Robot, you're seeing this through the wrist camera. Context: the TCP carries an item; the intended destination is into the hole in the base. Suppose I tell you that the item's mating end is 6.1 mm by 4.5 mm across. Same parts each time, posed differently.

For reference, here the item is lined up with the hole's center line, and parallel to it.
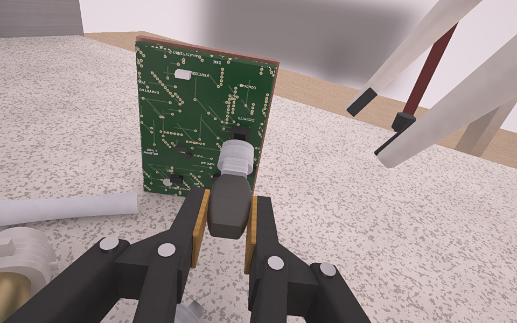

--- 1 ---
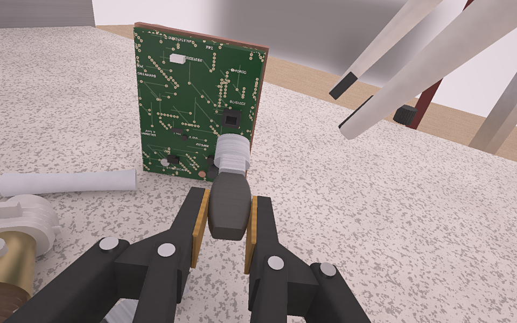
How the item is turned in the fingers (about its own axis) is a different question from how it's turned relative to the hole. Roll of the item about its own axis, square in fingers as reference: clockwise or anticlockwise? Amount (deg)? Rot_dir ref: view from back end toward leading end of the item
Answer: clockwise, 1°
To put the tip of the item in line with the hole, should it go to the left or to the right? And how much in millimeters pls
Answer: left, 4.2 mm
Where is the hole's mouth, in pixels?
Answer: (230, 120)
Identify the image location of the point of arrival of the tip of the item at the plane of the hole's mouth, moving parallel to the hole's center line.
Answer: (237, 121)

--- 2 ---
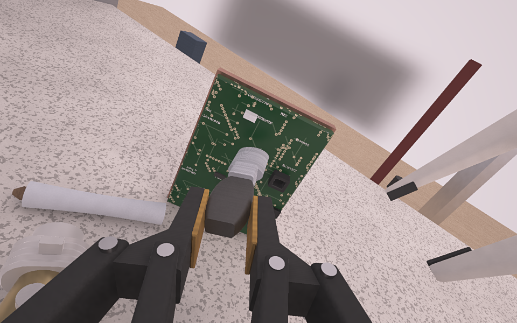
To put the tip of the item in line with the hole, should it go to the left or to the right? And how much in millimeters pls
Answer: right, 15.8 mm
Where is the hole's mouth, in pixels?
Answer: (278, 183)
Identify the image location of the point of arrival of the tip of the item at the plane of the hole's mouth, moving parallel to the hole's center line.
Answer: (255, 148)

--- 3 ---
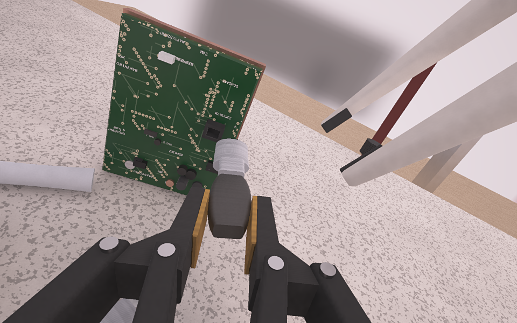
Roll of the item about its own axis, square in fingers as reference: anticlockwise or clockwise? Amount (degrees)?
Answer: 0°
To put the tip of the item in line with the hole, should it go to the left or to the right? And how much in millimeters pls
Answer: left, 11.6 mm
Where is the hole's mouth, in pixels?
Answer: (212, 133)
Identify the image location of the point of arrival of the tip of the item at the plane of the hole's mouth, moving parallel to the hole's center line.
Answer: (232, 137)

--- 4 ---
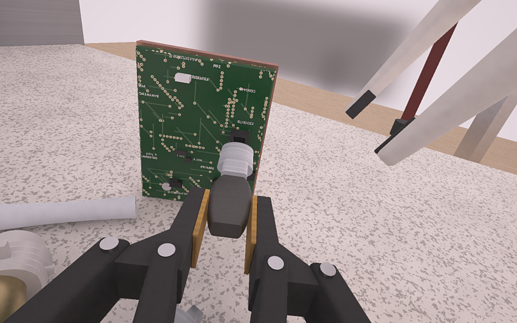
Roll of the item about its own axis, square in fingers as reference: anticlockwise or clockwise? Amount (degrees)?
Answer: 0°
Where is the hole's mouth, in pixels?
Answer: (239, 141)
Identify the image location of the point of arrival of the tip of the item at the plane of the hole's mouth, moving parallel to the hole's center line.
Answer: (238, 142)

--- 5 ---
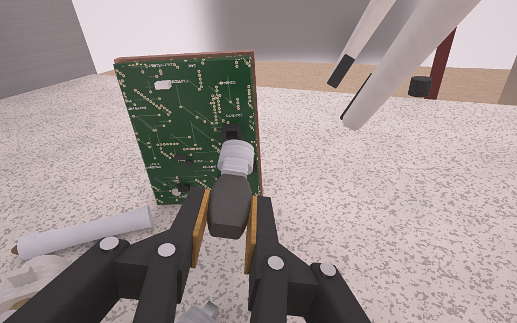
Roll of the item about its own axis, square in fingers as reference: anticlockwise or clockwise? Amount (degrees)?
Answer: 0°
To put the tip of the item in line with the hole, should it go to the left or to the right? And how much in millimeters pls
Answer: left, 4.9 mm
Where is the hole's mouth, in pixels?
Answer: (231, 135)
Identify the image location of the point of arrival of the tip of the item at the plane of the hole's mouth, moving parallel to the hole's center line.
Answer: (239, 138)

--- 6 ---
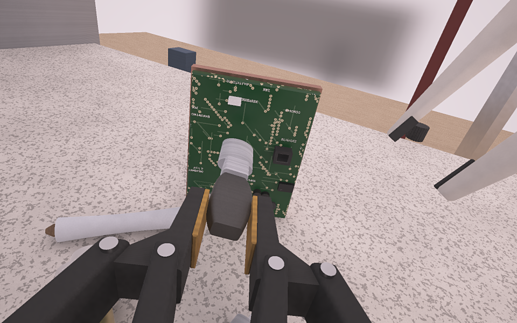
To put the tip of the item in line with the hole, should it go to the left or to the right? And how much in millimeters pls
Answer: right, 26.0 mm
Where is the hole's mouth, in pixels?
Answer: (282, 158)
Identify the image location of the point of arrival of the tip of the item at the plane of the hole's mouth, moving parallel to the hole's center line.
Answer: (239, 134)

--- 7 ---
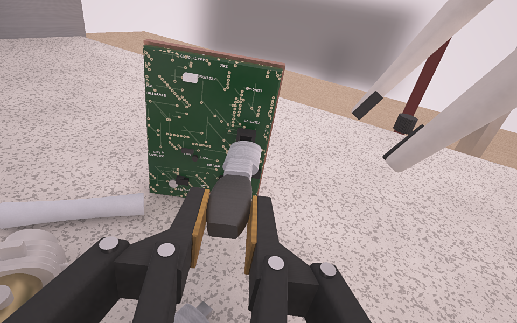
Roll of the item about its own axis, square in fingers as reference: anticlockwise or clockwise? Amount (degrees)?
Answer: anticlockwise, 6°
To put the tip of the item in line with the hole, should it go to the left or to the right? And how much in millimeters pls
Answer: left, 1.1 mm
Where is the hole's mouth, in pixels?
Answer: (245, 140)
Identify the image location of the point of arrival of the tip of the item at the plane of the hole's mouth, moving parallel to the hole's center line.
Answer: (247, 138)
